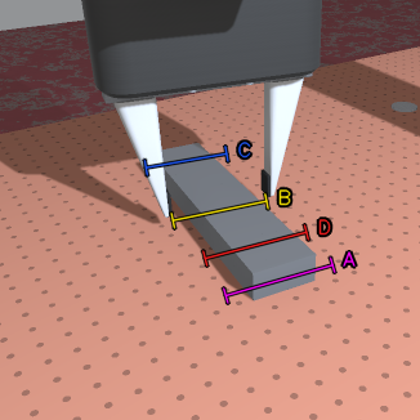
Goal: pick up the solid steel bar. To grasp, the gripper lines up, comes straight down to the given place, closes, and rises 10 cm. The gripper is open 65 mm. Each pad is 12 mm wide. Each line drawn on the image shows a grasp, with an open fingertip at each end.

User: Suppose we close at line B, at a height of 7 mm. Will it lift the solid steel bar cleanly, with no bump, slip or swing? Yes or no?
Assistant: Yes
